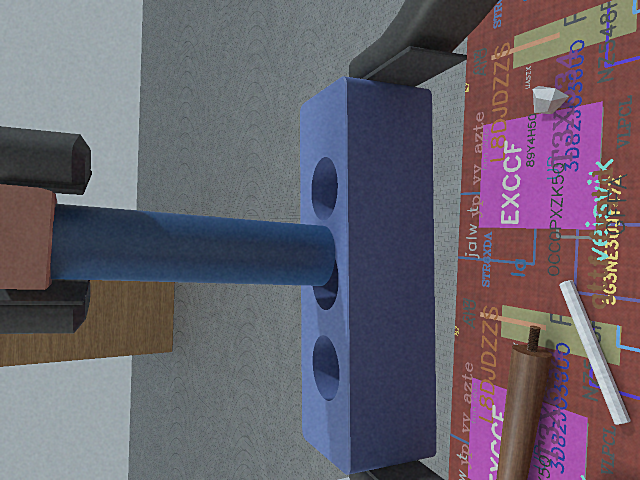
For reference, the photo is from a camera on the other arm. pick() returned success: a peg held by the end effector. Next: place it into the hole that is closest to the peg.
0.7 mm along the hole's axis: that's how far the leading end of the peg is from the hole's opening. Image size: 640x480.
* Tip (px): (321, 255)
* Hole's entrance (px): (324, 277)
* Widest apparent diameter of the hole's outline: 64 px
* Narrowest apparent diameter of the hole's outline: 27 px
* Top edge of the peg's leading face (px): (322, 225)
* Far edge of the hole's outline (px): (311, 277)
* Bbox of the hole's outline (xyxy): [312, 246, 338, 310]
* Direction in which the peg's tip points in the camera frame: [0.90, 0.06, 0.43]
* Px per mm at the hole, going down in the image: 4.0
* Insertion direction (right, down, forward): [0.91, 0.00, 0.41]
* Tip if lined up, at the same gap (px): (322, 278)
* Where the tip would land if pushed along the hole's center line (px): (323, 255)
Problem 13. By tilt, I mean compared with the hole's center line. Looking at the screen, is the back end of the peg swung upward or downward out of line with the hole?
upward
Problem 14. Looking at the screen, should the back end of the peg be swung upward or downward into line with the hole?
downward
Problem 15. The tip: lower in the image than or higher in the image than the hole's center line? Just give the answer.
Higher
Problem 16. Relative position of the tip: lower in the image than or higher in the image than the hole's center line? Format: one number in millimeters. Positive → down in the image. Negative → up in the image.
-5.6
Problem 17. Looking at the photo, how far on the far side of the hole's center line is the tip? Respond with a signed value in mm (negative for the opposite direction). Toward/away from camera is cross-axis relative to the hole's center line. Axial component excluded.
0.2
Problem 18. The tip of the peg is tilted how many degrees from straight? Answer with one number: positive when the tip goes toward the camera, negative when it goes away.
-2°
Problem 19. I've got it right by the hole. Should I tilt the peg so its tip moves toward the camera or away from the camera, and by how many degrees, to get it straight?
Tip toward the camera, 2°
